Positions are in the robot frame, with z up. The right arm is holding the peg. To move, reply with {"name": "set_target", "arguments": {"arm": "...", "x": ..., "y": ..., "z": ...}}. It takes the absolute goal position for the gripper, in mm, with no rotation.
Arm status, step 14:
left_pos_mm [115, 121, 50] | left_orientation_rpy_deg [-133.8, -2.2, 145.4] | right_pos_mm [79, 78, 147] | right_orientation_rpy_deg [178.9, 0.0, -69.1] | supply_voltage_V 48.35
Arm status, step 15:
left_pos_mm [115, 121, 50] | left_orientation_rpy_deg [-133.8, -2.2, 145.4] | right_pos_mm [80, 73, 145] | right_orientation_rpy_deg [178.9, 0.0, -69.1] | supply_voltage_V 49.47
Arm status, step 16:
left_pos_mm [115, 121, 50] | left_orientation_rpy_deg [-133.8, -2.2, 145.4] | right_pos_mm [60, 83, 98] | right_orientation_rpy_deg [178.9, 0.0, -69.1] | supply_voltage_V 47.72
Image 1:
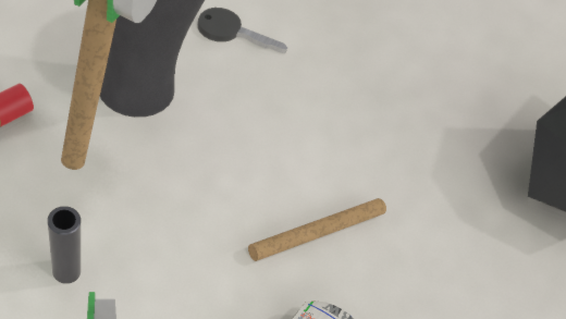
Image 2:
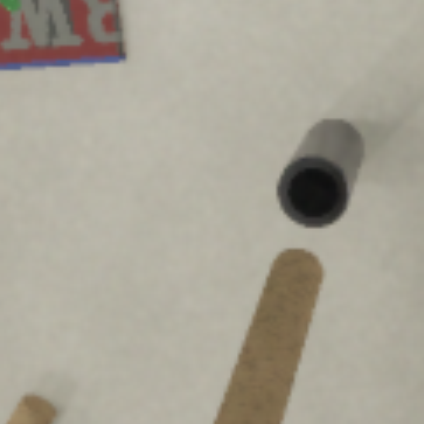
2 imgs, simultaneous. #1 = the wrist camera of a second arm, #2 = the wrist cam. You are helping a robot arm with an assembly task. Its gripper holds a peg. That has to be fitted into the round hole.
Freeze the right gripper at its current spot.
{"name": "set_target", "arguments": {"arm": "right", "x": 60, "y": 83, "z": 98}}
